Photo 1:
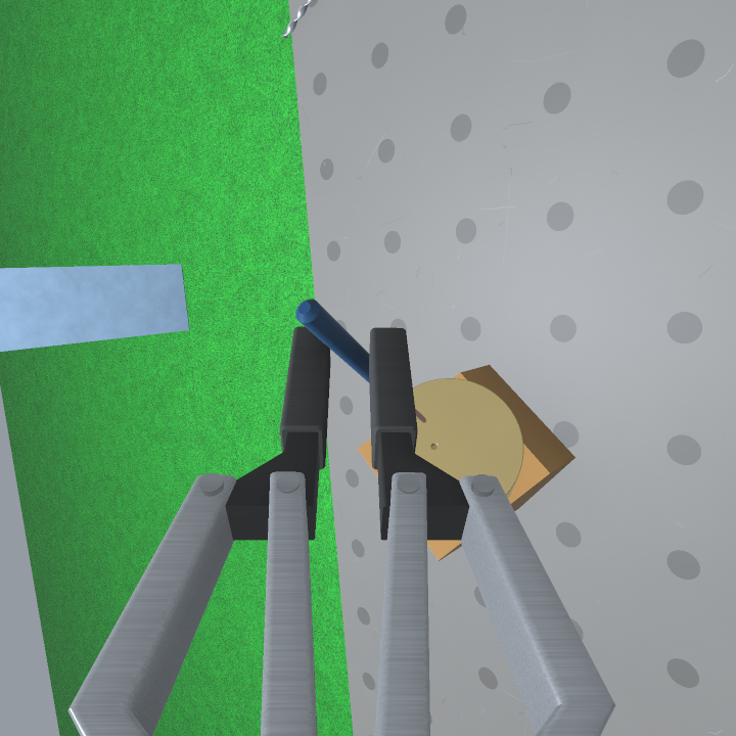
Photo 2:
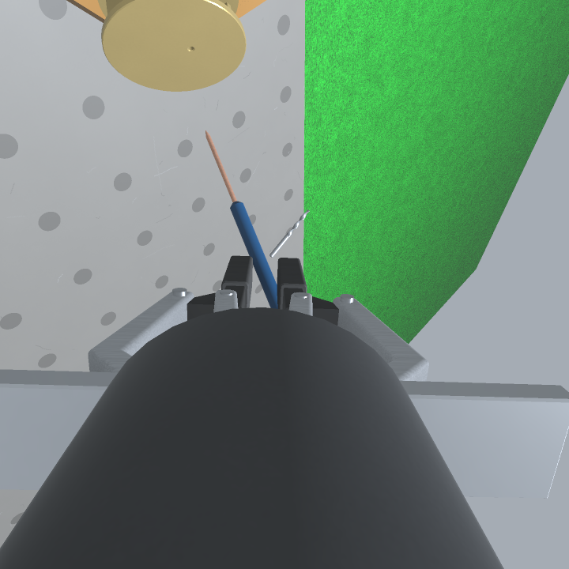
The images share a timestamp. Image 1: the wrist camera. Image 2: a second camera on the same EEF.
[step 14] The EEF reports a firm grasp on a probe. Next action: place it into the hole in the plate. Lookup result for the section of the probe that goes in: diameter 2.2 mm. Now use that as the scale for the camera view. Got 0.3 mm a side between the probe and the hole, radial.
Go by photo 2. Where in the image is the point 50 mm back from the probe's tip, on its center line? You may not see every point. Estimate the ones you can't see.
[245, 226]
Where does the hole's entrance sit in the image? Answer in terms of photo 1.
[434, 446]
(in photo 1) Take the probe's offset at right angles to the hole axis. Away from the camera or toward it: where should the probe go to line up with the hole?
Away from it
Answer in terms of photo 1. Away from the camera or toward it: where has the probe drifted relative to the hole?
Toward it
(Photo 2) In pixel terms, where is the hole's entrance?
[191, 49]
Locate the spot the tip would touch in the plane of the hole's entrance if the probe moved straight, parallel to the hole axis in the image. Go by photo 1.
[431, 450]
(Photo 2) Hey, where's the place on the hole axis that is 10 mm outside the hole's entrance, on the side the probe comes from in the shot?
[193, 67]
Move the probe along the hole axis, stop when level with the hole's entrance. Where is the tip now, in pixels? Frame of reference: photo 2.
[193, 45]
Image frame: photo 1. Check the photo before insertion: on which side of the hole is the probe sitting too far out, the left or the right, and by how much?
The left, 1.8 mm
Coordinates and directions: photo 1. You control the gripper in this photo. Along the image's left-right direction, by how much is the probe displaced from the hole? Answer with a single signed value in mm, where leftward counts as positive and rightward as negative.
+1.8 mm
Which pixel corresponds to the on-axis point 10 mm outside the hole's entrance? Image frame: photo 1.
[433, 440]
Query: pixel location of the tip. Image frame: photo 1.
[425, 422]
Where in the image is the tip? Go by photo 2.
[205, 130]
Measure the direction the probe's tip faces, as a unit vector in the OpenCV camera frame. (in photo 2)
[-0.38, -0.92, 0.12]
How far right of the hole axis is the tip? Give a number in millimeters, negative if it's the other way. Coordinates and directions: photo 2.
1.4
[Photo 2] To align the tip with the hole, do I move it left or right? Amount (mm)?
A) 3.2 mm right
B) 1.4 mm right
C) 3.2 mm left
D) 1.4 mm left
D
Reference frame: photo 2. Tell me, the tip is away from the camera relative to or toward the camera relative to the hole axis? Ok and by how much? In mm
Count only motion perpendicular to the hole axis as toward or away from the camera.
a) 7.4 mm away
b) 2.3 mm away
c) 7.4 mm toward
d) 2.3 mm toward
d
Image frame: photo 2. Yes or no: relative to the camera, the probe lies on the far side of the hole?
No
